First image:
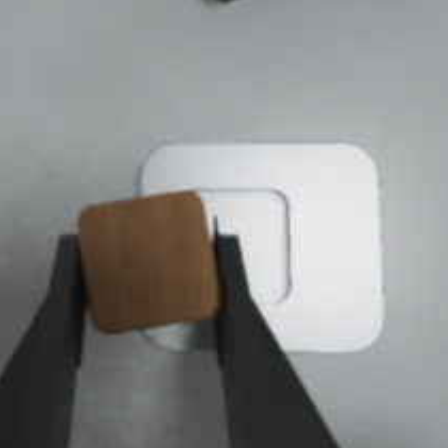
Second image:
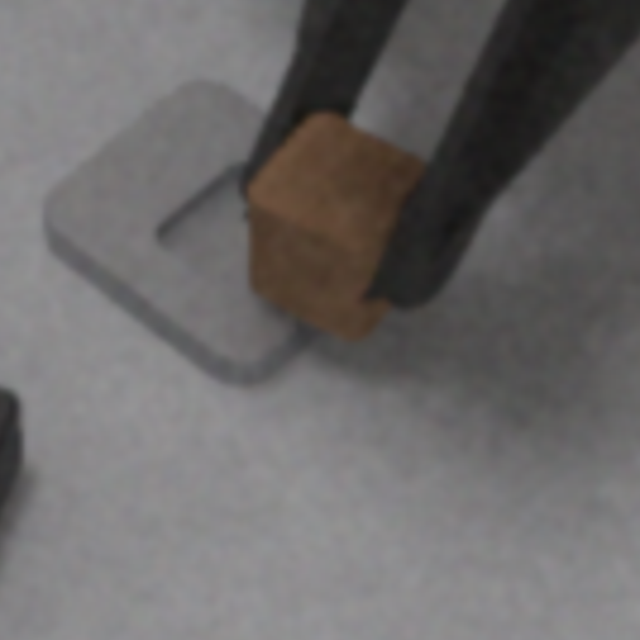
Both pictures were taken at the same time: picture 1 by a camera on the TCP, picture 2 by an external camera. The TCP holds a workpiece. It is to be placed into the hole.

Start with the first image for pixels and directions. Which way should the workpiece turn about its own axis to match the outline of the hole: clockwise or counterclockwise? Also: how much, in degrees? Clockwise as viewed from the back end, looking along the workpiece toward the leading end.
9° clockwise

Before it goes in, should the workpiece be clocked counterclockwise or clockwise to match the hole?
clockwise

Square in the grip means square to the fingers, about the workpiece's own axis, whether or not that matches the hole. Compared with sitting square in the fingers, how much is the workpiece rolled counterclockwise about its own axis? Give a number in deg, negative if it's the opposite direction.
+9

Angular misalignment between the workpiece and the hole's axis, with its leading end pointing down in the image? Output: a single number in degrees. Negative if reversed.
-1

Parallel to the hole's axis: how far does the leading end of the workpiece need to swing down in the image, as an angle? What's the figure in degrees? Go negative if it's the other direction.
+1

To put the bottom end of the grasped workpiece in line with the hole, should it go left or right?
right

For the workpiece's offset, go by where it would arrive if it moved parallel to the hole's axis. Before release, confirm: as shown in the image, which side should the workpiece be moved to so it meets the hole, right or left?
Right

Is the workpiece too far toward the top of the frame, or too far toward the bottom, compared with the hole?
Too far toward the bottom

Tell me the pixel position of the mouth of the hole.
(233, 245)

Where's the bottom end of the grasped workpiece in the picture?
(148, 260)

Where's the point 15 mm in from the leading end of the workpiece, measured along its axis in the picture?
(148, 261)

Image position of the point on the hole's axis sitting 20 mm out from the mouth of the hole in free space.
(239, 242)

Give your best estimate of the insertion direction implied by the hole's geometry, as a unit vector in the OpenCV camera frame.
[0.05, 0.15, 0.99]

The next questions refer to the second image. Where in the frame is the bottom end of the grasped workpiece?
(337, 275)

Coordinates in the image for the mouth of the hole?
(246, 233)

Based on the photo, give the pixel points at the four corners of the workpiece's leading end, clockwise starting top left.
(317, 206), (427, 261), (357, 346), (246, 289)

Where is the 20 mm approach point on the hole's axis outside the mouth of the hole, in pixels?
(248, 151)

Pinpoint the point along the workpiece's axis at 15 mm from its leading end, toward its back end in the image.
(338, 210)

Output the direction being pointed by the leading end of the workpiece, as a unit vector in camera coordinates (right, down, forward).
[0.06, 0.69, 0.72]

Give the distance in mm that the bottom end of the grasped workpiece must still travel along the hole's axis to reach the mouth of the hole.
2 mm

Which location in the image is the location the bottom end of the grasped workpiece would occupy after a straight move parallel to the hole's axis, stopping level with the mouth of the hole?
(336, 281)

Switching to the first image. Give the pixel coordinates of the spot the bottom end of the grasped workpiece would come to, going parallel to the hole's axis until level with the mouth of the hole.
(149, 260)

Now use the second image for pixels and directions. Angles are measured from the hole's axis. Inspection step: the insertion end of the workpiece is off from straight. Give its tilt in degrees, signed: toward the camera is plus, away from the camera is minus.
3°
